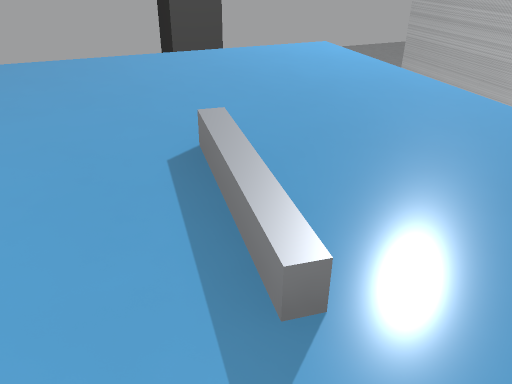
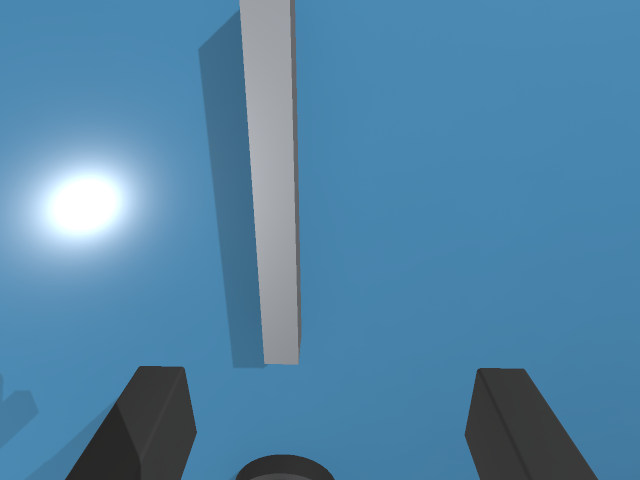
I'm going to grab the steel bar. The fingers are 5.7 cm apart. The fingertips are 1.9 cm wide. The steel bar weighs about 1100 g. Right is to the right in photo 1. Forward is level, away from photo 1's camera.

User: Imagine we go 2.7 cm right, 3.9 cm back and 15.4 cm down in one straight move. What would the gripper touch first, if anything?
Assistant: The steel bar
